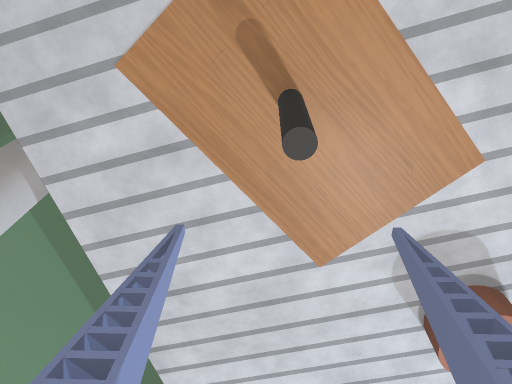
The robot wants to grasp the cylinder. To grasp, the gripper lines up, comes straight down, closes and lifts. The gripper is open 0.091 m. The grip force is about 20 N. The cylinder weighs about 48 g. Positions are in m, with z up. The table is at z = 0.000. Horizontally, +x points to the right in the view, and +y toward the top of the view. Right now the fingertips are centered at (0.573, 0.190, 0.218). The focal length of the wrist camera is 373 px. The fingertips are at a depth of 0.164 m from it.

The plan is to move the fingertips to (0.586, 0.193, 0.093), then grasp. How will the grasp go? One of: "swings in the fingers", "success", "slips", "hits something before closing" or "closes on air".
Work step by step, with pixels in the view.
Open fingertips: (234, 132) and (359, 133)
Their height above the table: 0.093 m
Way in: clear.
The fingers overlap it by 0.022 m from their tips.
Width at the pads: 0.023 m
Once gripped, the pads press on it head-on.
Weight: about 48 g
Center of mass: (294, 119), 0.001 m horizontally from the middle of where it's gripped
The pads can hold that.
Answer: success

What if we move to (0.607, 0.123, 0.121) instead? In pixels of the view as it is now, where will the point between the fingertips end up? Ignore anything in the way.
(323, 234)

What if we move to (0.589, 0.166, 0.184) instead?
(311, 233)
